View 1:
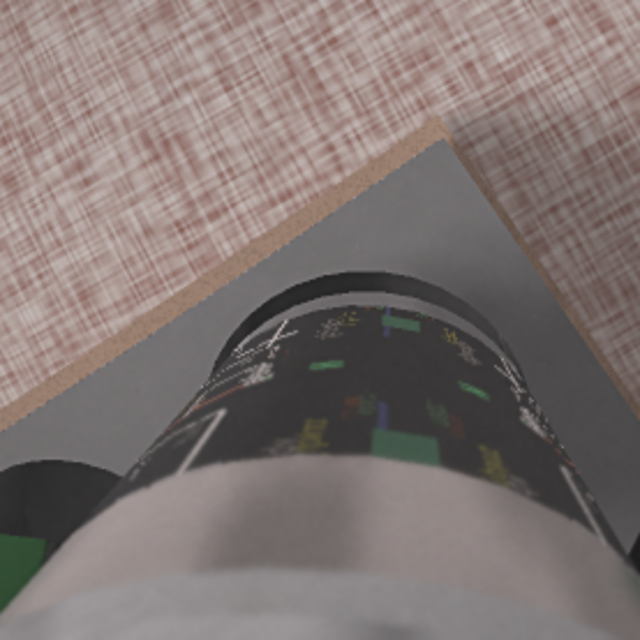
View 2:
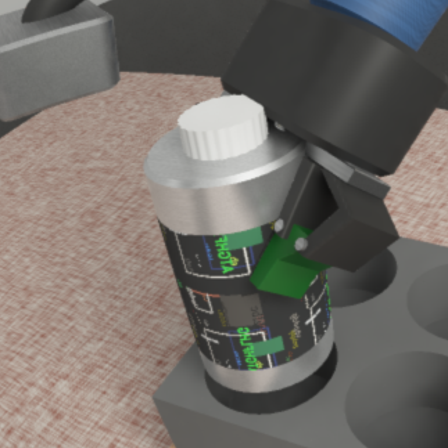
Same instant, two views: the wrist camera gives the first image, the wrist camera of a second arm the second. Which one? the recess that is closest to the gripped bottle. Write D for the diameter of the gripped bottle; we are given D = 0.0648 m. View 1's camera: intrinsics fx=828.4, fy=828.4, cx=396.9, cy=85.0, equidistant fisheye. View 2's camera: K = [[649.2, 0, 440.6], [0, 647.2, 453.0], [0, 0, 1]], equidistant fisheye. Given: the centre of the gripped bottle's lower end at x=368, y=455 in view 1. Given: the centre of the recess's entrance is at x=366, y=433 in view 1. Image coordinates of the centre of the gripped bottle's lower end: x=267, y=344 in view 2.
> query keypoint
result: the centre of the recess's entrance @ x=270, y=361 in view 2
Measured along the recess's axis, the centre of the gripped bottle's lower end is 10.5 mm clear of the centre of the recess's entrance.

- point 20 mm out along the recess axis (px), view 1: x=362, y=467
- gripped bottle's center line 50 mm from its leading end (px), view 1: x=357, y=578
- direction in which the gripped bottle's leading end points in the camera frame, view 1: [0.00, 0.09, 1.00]
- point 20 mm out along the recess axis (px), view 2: x=263, y=332
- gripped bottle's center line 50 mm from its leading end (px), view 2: x=249, y=263
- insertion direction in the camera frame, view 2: [-0.03, 0.58, 0.81]
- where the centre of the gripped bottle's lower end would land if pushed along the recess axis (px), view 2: x=271, y=359
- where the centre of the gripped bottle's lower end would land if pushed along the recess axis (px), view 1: x=370, y=437
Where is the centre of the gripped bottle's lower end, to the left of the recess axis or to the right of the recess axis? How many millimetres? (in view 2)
right, 0.7 mm
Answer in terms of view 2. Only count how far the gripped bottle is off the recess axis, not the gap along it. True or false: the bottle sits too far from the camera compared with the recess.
True
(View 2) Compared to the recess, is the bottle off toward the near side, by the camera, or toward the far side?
Toward the far side, 1.0 mm.
